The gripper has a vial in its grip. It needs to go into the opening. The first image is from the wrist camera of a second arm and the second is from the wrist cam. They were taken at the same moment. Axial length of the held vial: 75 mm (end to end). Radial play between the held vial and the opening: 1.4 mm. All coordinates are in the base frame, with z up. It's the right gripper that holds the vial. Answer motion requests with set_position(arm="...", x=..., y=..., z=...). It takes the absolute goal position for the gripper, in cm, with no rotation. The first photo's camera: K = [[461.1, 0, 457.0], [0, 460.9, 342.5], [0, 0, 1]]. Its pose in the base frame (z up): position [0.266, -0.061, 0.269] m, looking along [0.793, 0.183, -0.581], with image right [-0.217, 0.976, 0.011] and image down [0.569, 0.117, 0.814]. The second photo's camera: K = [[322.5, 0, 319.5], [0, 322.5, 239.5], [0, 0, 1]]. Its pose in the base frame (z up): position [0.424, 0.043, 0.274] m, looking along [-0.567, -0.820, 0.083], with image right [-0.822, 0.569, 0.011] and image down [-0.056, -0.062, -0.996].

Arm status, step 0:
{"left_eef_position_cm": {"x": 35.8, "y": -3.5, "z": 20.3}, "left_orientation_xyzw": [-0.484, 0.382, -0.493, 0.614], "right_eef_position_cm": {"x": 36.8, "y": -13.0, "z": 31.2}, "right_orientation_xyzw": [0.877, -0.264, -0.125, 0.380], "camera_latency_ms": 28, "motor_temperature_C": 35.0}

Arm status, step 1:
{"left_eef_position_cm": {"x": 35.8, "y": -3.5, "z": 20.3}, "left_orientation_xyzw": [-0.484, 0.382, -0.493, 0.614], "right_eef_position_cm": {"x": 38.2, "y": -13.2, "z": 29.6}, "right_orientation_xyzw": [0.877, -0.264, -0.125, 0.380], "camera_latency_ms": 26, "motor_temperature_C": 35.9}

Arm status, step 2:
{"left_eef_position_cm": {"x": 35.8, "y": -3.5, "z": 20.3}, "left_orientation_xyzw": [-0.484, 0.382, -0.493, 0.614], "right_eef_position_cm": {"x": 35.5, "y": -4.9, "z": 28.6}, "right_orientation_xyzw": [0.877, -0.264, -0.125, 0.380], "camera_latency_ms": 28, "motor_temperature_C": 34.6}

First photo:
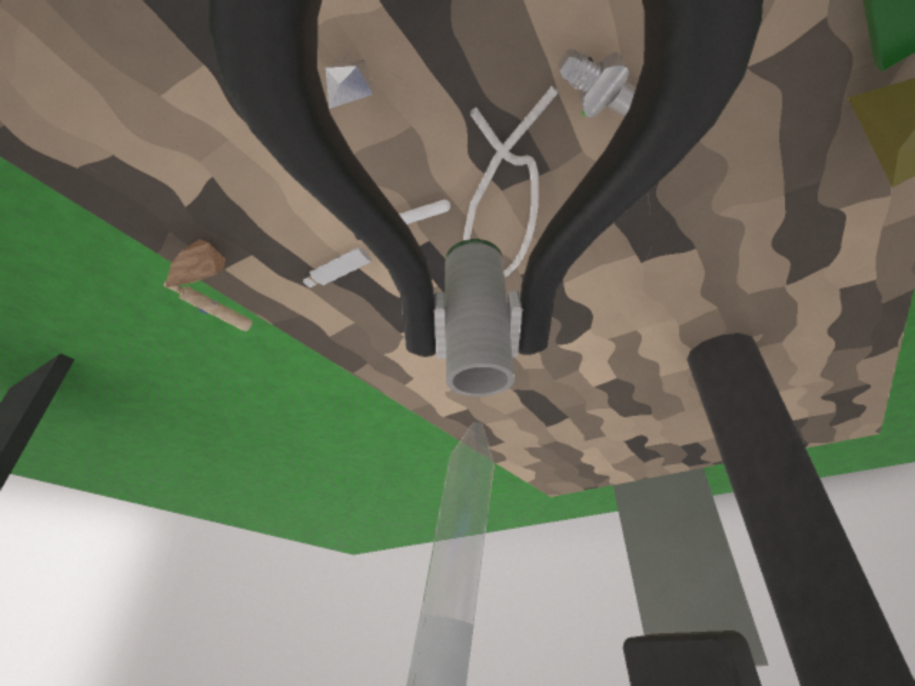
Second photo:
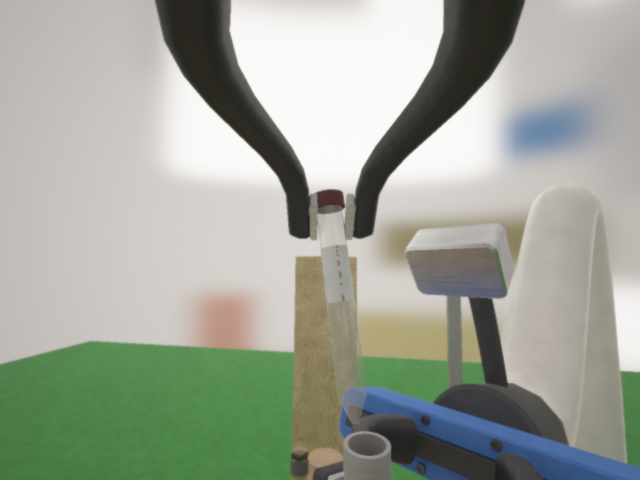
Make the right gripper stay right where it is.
set_position(arm="right", x=35.5, y=-4.9, z=28.6)
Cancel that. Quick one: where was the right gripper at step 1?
{"x": 38.2, "y": -13.2, "z": 29.6}
